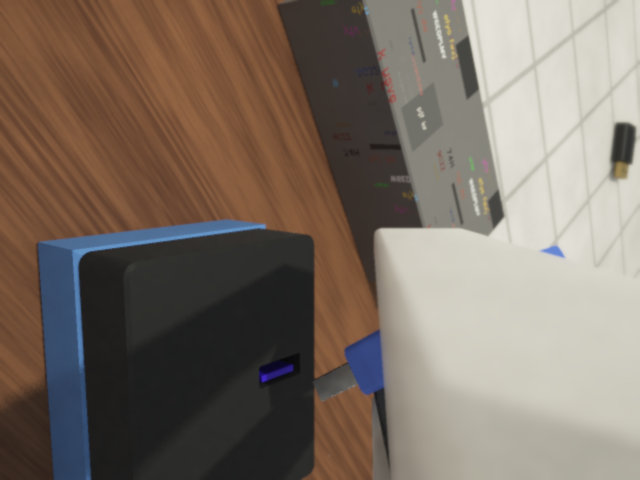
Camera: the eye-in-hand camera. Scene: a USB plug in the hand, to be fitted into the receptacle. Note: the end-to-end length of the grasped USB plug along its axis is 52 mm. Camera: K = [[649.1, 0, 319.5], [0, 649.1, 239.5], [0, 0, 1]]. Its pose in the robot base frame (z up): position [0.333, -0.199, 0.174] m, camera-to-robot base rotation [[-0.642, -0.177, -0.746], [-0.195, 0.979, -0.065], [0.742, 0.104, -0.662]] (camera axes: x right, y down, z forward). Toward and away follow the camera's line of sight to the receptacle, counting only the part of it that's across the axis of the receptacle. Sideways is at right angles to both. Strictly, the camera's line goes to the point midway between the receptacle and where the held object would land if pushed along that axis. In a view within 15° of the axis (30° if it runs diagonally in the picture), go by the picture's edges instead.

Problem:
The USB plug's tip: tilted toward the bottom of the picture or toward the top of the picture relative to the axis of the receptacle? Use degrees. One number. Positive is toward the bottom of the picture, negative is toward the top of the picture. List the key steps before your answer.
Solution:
Tip at (334, 383)
10 mm back along its center line: (368, 366)
If it were straight, that would be at (374, 396)
The difference has a component of 26.4 px toward the top of the picture
At about 5.24 px/mm, that's 26.4 / 5.24 = 5.0 mm
Its tail end leans asin(5.0 / 10) = 30° that way, so its tip points toward the bottom of the picture
Answer: +30
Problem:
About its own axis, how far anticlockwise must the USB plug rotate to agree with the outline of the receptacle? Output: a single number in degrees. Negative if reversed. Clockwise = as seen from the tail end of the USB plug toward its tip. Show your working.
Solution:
Across its tip, its midline runs from (330, 372) to (339, 393)
Matched to the receptacle, that would run from (330, 372) to (339, 393)
So it's rolled about 0°
Answer: 0
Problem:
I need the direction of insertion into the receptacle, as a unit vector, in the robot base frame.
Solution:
[0.00, 0.00, -1.00]
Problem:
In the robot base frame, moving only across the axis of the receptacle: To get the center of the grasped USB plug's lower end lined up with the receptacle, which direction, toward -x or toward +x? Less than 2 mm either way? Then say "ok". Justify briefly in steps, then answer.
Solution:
Move toward the bottom of the picture ≈ 1.1 mm, along [0.19, 0.98, 0.00]
Move further from the camera ≈ -0.1 mm, along [-0.98, 0.19, 0.00]
x: 1.1 × 0.19 + -0.1 × -0.98 = 0.3 mm
Answer: ok
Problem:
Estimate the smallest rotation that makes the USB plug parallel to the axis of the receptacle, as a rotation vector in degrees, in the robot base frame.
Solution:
[-33, -8, 0]
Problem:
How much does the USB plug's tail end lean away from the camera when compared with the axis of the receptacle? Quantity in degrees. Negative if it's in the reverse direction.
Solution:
-15
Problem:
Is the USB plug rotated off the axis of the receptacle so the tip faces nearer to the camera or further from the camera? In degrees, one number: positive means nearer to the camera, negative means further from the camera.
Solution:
-15
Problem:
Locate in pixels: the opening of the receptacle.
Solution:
(280, 370)
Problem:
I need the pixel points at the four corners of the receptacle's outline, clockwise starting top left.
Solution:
(258, 366), (300, 352), (300, 373), (259, 389)
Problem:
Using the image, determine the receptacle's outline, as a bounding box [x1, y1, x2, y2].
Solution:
[258, 352, 300, 389]
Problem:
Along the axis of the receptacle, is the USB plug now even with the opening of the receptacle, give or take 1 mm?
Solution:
No
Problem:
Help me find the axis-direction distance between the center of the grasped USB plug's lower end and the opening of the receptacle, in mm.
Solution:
15.3
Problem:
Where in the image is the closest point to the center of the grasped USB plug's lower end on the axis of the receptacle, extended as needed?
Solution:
(333, 388)
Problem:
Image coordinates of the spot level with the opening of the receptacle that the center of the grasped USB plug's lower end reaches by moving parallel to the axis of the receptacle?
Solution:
(282, 365)
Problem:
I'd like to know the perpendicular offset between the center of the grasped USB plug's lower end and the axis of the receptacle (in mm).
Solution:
1.1
